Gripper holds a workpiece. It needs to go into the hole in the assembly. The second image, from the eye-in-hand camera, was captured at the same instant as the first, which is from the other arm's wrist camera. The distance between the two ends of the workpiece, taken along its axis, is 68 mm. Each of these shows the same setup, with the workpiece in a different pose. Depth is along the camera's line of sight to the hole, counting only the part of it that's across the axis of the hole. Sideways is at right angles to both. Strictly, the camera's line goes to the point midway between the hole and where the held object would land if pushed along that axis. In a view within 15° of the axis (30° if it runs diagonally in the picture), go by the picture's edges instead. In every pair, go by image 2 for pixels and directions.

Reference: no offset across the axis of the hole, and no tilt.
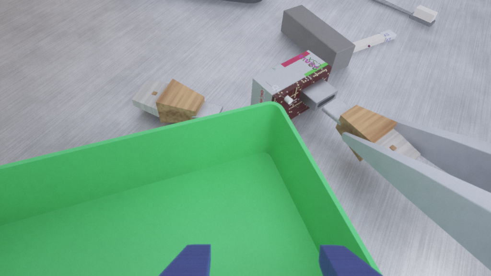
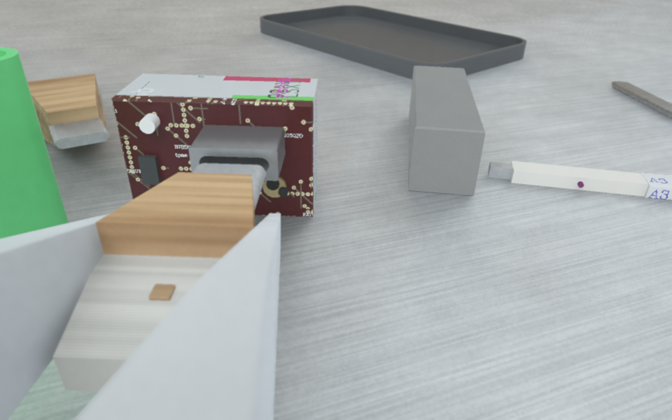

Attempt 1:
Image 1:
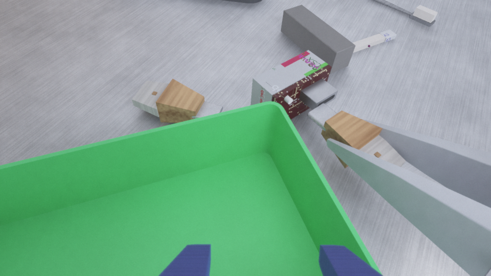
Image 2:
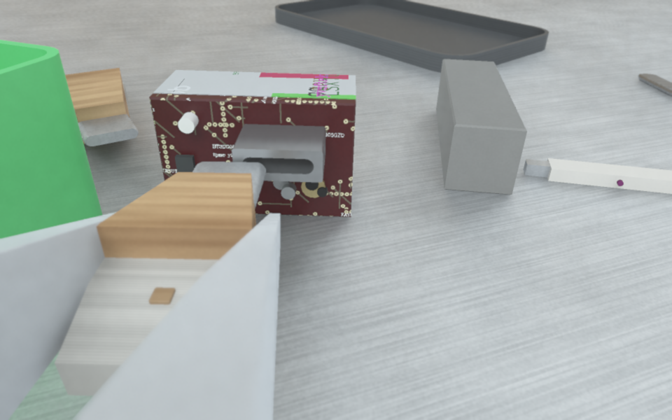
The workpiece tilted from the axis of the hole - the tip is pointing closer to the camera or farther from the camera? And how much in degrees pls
0°

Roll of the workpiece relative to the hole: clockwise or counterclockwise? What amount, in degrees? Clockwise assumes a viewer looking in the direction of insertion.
Counterclockwise, 1°

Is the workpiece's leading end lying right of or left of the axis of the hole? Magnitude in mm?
Left, 11 mm

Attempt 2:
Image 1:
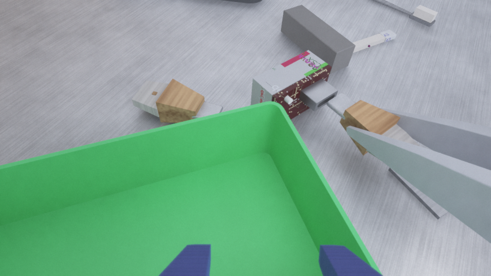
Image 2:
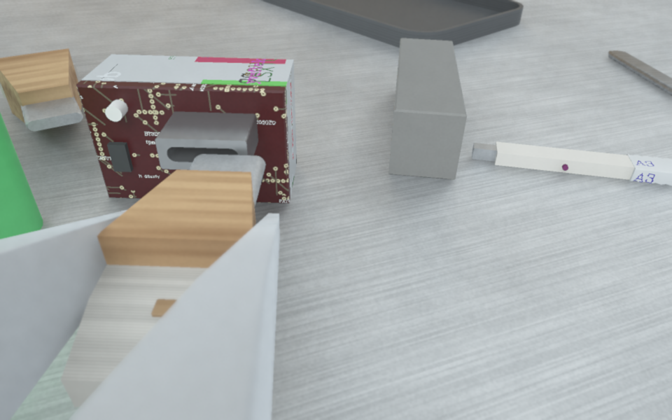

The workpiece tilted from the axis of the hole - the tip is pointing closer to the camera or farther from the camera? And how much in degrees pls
Closer, 1°

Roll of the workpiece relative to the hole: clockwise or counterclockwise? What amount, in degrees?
0°

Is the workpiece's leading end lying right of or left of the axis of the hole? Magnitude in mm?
Right, 7 mm

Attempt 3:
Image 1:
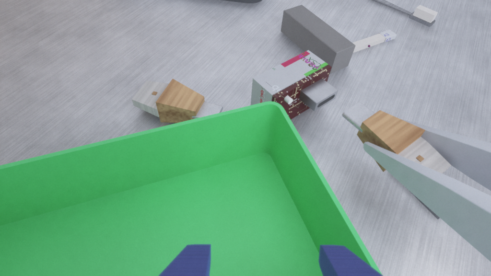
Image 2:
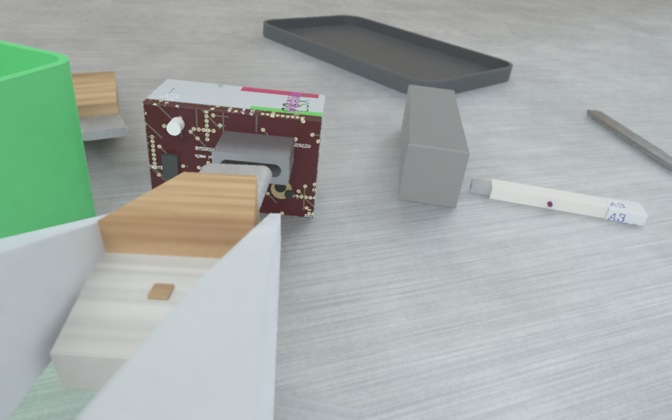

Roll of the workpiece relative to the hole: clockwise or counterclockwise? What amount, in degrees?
Counterclockwise, 4°

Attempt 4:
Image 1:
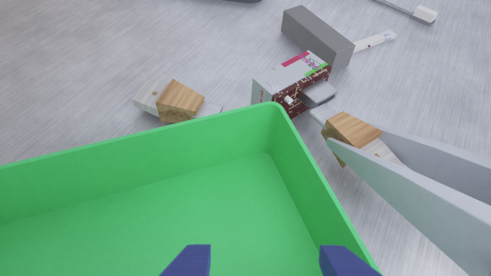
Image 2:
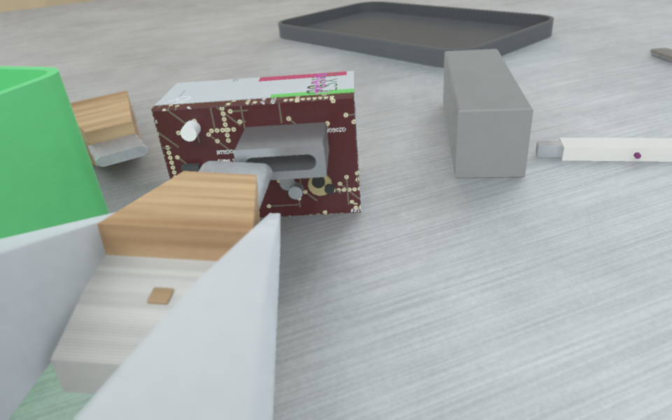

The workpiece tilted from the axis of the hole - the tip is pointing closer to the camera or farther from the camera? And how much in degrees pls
Closer, 2°

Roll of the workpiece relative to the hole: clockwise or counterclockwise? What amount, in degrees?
Clockwise, 6°

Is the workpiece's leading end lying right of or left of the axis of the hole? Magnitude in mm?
Left, 10 mm
